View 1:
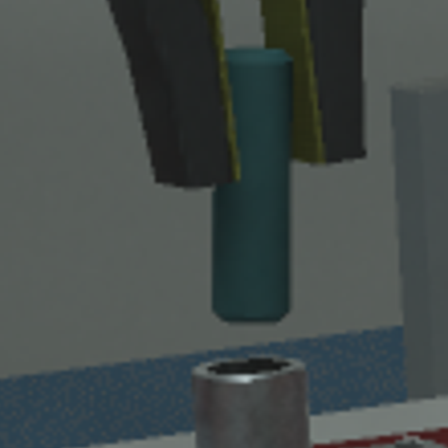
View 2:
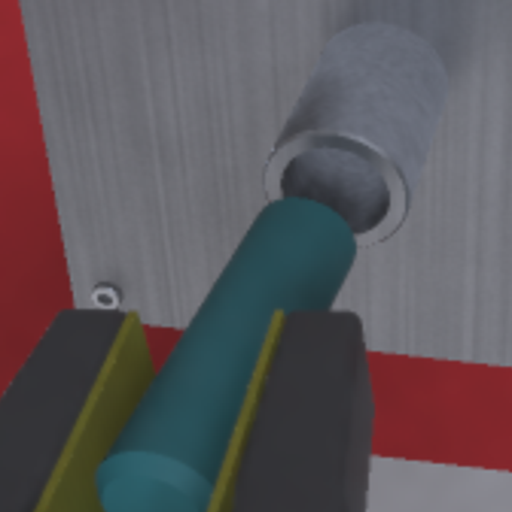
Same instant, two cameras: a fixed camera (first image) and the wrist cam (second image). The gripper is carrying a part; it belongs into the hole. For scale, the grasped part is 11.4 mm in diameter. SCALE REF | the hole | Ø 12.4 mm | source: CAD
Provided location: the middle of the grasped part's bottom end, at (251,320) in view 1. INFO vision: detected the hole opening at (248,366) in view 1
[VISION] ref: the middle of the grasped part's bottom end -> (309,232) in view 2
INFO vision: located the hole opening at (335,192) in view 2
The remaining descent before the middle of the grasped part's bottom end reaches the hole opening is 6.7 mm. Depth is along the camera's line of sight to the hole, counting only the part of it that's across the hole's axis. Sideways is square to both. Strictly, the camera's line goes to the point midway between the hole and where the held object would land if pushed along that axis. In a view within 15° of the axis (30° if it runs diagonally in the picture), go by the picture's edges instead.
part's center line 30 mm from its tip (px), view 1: (252,113)
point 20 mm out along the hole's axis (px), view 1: (239,230)
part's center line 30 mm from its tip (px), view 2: (196,433)
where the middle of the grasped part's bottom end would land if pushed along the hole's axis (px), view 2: (325,196)
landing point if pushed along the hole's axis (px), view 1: (254,365)
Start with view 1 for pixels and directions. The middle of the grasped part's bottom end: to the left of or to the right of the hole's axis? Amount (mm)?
right, 0.9 mm
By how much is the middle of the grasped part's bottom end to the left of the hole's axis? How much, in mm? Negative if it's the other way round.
-0.9
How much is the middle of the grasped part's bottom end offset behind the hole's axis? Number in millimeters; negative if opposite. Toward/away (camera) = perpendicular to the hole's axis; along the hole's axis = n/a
1.0
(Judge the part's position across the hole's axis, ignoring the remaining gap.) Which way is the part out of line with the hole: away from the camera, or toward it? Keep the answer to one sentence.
It is out of line away from the camera.
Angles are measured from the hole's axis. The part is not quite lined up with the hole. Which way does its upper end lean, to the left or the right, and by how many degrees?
To the right, 4°
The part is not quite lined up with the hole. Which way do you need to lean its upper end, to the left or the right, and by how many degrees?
To the left, 4°
